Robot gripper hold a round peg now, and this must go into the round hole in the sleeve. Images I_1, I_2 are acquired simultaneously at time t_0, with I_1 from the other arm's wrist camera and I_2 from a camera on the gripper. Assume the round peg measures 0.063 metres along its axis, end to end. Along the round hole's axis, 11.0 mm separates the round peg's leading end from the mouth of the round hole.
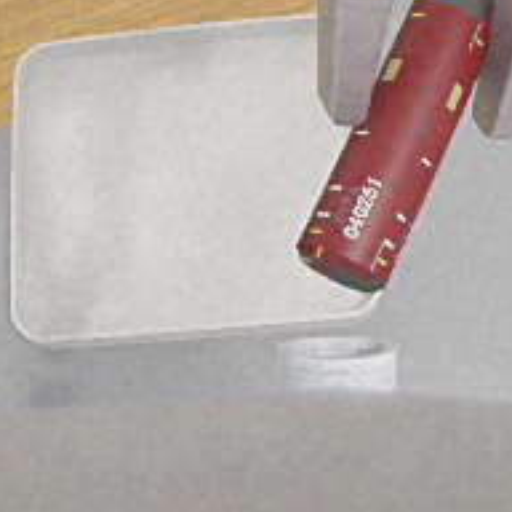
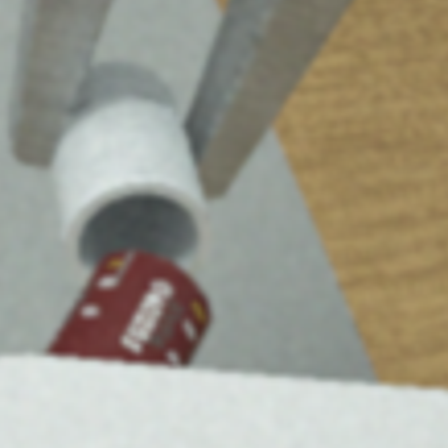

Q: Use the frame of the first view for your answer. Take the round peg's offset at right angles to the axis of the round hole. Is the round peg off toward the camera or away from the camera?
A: toward the camera
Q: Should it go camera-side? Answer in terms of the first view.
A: No.
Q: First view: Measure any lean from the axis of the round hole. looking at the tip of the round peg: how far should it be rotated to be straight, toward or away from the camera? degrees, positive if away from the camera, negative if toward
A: +21°
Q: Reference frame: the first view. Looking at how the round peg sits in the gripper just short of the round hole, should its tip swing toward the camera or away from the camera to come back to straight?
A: Its tip should swing 21° away from the camera.
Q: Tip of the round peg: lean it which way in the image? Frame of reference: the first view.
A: Right
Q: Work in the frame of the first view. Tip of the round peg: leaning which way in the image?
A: Left
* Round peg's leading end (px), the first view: (337, 274)
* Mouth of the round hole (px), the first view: (337, 346)
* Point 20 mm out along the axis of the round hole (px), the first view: (336, 210)
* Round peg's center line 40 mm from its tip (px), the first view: (441, 46)
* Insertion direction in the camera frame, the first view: [0.02, 0.99, 0.14]
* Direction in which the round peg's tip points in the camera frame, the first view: [-0.44, 0.89, -0.15]
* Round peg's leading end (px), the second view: (155, 290)
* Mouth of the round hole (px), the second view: (138, 243)
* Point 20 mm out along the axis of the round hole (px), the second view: (161, 357)
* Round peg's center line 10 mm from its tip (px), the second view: (119, 357)
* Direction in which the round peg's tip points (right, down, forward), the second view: [0.49, -0.67, 0.55]
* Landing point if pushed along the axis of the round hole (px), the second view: (143, 231)
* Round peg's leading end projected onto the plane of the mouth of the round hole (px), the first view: (337, 349)
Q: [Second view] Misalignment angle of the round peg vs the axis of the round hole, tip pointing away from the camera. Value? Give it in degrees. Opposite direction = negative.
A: -6
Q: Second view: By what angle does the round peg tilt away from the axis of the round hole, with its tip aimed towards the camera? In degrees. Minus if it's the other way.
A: +6
